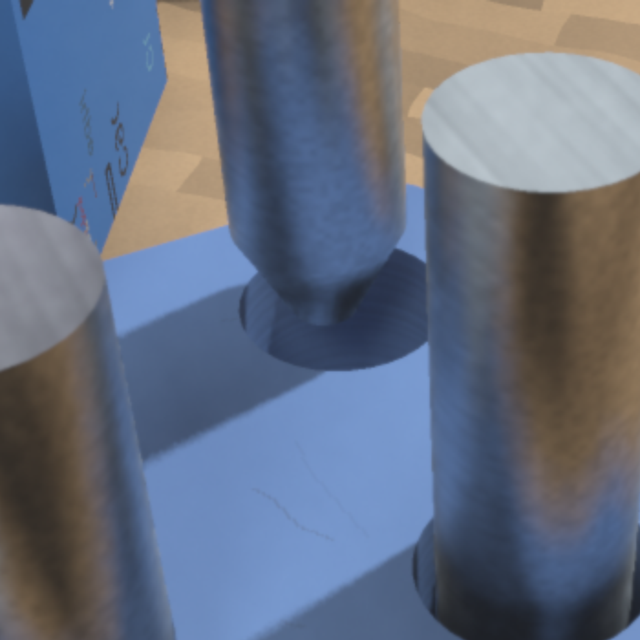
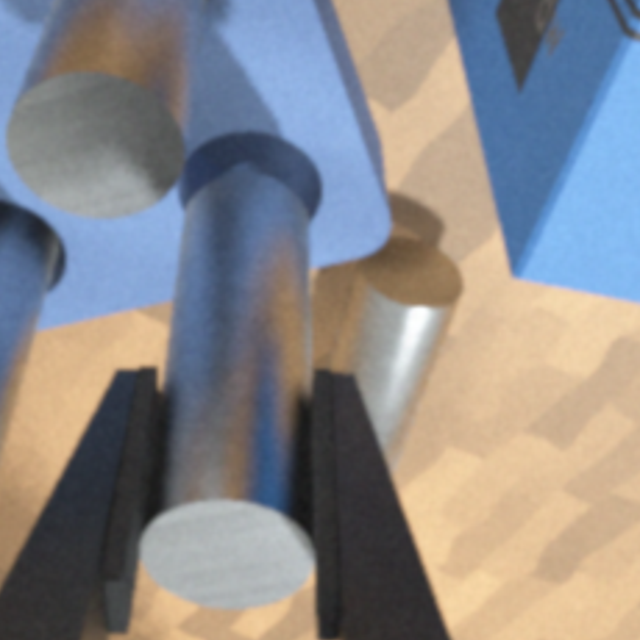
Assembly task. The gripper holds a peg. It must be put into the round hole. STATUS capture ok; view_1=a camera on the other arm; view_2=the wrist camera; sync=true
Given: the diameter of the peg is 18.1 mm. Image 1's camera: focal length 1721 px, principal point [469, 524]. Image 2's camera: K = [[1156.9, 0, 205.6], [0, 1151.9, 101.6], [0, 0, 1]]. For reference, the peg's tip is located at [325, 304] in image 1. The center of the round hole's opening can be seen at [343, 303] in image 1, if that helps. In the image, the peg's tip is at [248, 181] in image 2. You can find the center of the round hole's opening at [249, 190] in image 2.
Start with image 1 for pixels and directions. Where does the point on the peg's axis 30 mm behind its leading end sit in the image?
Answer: [304, 50]
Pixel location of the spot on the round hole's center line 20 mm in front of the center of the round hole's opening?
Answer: [331, 141]
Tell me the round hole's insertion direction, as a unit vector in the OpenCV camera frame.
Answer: [0.01, 0.70, 0.71]
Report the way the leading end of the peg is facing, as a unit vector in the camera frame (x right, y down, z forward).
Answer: [0.01, 0.70, 0.71]
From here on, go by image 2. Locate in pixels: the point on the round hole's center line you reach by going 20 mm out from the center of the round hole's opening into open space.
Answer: [244, 278]
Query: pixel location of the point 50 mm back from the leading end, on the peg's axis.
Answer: [233, 441]
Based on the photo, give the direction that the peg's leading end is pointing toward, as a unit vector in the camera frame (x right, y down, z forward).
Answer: [0.07, -0.54, 0.84]
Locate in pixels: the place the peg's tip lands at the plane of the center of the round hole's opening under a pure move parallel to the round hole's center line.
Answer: [248, 180]
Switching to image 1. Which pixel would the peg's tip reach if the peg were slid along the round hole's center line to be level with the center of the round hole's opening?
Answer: [325, 305]
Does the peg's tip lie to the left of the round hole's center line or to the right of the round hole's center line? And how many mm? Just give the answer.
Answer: left, 1.9 mm
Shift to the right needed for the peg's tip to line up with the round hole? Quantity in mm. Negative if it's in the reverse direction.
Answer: 1.9
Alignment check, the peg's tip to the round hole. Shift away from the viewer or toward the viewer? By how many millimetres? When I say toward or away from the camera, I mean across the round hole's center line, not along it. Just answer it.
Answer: away, 0.2 mm
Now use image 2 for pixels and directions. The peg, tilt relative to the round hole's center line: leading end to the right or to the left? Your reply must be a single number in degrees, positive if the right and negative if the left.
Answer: 0
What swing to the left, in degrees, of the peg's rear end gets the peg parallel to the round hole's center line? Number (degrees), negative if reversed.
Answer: 0
